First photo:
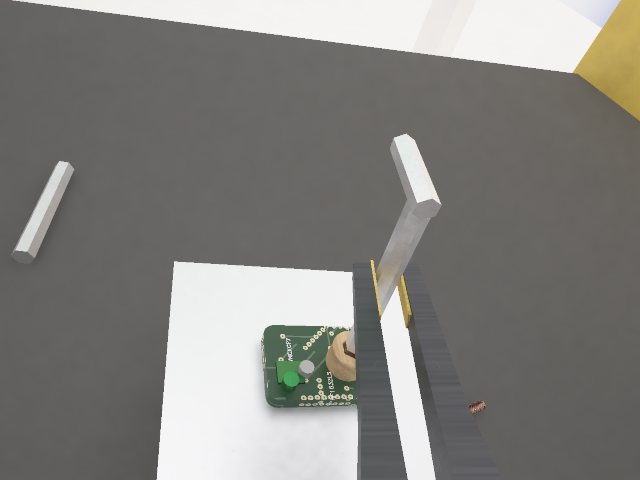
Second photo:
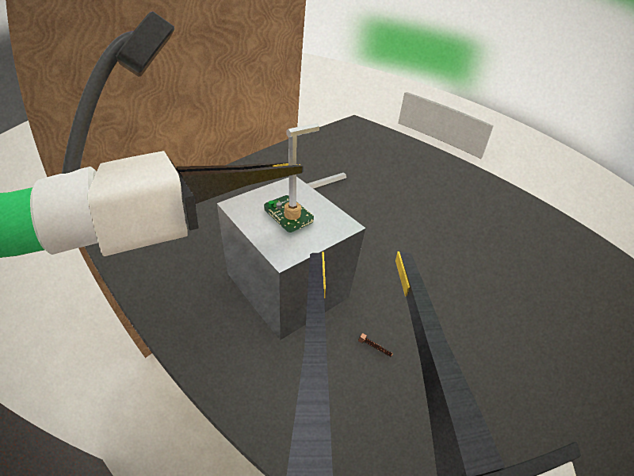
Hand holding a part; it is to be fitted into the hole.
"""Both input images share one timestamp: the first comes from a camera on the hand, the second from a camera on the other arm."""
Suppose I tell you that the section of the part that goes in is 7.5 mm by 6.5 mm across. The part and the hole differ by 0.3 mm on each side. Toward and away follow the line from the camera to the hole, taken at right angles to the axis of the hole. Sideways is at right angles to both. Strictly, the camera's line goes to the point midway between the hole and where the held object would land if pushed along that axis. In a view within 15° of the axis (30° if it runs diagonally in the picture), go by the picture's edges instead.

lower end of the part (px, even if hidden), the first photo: (354, 346)
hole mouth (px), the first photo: (353, 348)
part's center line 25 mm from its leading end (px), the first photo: (374, 305)
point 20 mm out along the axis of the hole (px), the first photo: (371, 316)
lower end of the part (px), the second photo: (292, 204)
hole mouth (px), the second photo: (292, 206)
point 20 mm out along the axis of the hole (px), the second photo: (293, 187)
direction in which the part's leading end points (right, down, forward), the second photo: [-0.04, 0.78, 0.63]
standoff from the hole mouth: 0.0014 m
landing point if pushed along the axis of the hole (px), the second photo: (292, 206)
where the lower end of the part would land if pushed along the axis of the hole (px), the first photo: (353, 348)
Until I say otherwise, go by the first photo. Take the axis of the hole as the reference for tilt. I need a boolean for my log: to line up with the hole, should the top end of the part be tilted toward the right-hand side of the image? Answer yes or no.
yes
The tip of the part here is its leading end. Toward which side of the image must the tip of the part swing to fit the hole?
Left
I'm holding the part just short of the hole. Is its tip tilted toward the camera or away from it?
Away from the camera.
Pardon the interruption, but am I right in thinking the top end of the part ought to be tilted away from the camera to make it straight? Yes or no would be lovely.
Yes
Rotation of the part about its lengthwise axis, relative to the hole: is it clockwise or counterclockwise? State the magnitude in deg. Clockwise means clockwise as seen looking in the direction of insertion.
clockwise, 3.1°
